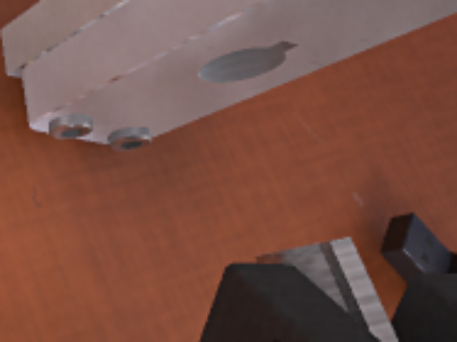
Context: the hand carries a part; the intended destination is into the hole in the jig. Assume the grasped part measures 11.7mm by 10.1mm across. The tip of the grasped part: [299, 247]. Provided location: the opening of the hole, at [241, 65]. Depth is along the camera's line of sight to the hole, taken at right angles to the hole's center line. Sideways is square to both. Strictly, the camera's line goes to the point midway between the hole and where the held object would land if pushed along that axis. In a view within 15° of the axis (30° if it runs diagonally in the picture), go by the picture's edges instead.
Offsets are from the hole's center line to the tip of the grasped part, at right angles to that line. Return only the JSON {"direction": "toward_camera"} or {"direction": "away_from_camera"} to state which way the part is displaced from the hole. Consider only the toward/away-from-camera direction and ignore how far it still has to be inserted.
{"direction": "away_from_camera"}
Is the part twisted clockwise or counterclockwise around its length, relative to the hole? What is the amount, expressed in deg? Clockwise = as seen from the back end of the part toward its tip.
Counterclockwise, 23°
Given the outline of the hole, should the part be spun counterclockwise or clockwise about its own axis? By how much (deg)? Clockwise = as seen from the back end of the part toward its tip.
Clockwise, 23°
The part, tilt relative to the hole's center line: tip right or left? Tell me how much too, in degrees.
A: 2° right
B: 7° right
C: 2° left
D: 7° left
D
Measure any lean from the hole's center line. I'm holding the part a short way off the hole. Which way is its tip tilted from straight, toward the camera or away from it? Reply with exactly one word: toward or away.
toward
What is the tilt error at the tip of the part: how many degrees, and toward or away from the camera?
12° toward the camera
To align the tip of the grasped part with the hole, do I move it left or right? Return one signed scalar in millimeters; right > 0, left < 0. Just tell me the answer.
-0.8
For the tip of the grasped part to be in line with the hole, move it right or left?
Left
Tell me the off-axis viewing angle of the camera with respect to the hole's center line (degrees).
66°
